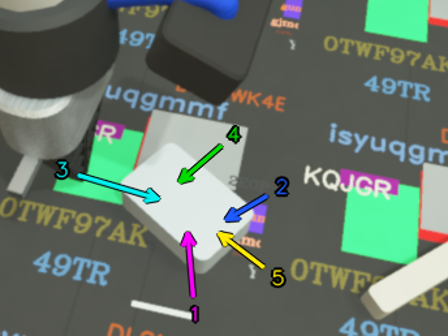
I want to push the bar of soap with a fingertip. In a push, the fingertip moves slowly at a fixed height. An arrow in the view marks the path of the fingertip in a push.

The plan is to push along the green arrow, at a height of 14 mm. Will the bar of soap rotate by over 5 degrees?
Yes
